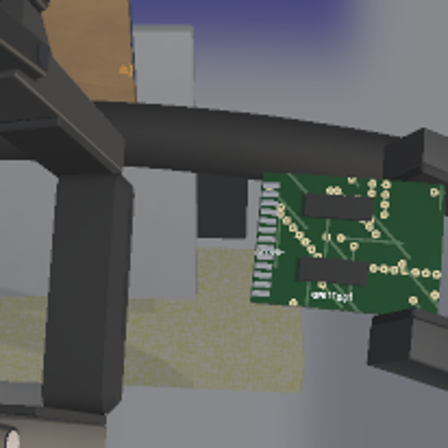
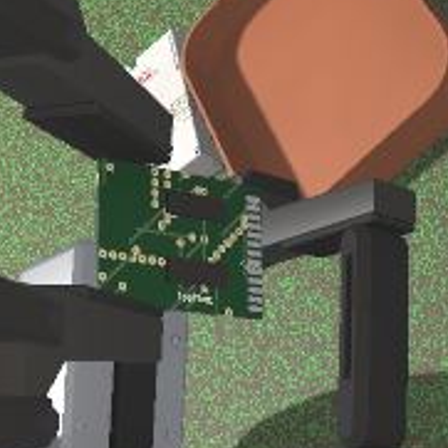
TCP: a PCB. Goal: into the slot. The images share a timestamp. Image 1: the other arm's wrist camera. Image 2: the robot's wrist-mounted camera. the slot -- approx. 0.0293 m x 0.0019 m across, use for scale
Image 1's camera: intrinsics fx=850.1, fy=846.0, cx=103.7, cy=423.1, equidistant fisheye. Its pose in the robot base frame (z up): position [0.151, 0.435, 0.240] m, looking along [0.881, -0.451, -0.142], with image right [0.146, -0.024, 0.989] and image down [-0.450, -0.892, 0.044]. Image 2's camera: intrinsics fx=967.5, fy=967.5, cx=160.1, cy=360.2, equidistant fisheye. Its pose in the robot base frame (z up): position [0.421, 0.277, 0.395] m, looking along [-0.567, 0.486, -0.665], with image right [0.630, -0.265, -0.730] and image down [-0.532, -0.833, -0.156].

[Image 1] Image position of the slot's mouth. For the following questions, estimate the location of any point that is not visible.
[126, 274]
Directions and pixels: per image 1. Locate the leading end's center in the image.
[257, 236]
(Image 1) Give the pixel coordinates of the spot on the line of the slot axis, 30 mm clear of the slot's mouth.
[263, 277]
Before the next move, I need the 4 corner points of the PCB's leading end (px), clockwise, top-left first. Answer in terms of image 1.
[262, 172], [263, 174], [251, 303], [250, 301]
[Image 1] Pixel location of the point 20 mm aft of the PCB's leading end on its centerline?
[349, 243]
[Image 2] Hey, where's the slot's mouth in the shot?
[348, 315]
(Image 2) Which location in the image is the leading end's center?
[260, 253]
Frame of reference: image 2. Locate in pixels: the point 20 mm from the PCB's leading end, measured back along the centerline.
[182, 241]
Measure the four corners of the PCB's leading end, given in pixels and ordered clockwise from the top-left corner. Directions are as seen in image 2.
[256, 189], [260, 187], [264, 319], [259, 320]
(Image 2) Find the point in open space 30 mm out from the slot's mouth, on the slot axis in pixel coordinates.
[249, 293]
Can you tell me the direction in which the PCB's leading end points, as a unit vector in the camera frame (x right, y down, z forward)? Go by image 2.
[0.85, 0.06, 0.52]
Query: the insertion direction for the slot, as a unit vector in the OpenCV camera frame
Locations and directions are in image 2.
[0.82, 0.13, 0.56]
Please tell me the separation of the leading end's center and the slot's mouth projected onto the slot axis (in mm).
28
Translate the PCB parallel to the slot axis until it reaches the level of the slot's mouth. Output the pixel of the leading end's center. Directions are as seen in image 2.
[351, 277]
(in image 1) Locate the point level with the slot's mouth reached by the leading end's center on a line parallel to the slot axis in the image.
[130, 235]
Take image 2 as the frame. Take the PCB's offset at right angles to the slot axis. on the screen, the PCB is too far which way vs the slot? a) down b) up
b
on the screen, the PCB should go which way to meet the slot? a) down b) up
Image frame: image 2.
a
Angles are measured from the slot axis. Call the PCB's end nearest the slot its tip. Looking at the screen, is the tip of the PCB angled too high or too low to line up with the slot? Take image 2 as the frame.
Too high
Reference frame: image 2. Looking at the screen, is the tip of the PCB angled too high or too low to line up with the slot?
Too high
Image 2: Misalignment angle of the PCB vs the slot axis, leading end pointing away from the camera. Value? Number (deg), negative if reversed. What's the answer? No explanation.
-2
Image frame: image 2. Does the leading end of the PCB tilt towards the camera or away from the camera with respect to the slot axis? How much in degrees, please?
2° towards
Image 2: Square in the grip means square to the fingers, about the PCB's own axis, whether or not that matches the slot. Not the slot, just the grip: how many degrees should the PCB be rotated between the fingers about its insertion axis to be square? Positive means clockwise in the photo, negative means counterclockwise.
6°
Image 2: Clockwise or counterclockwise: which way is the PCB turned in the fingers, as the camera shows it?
counterclockwise
